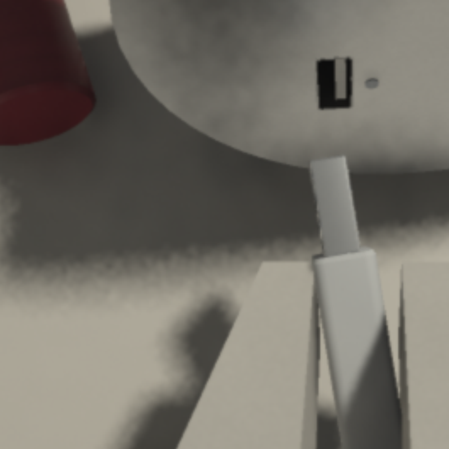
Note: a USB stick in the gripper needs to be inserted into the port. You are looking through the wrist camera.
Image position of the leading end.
(326, 161)
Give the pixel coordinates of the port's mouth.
(334, 84)
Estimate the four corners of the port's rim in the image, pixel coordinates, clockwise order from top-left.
(315, 59), (352, 57), (351, 107), (319, 109)
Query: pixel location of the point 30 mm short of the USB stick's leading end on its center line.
(363, 389)
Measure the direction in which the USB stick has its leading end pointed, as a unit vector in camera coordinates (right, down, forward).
[-0.16, -0.99, -0.01]
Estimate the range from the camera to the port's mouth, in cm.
11.2 cm
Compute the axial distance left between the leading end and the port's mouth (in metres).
0.0139 m
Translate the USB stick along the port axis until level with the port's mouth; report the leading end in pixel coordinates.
(319, 72)
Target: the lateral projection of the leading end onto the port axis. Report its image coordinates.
(342, 171)
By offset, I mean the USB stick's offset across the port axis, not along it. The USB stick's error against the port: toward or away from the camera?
Toward
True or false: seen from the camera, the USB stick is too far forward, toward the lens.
True
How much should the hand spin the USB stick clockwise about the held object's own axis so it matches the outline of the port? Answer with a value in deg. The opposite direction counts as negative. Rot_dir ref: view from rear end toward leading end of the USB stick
-0.1
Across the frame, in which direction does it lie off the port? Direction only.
left
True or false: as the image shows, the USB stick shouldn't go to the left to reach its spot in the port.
True
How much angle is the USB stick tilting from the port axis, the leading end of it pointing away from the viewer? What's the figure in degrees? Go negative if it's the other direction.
-24.5
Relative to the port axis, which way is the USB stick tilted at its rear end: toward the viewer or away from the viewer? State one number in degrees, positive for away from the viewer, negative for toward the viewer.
24.5
